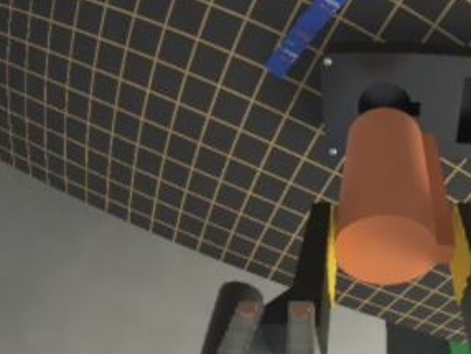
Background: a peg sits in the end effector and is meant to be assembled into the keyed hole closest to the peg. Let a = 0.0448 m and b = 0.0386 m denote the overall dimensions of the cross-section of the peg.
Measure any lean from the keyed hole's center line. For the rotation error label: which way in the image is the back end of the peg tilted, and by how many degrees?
Left, 2°

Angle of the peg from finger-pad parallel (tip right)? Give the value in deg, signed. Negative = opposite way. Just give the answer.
+2

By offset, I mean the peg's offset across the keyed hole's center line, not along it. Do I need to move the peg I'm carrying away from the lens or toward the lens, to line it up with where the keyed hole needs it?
I need to move it away from the lens.

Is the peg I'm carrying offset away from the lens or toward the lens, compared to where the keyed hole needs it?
It's offset toward the lens.

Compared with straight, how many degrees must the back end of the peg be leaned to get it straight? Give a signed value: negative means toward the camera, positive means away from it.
-2°
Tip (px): (384, 140)
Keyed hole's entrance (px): (384, 109)
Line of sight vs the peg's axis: 32°
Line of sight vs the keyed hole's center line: 25°
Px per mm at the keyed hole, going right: 1.4

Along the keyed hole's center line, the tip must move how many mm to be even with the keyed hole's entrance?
Hard to tell at this size: roughly 63 to 91 mm. A closer look would settle it.
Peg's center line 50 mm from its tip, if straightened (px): (388, 199)
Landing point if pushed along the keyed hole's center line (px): (380, 86)
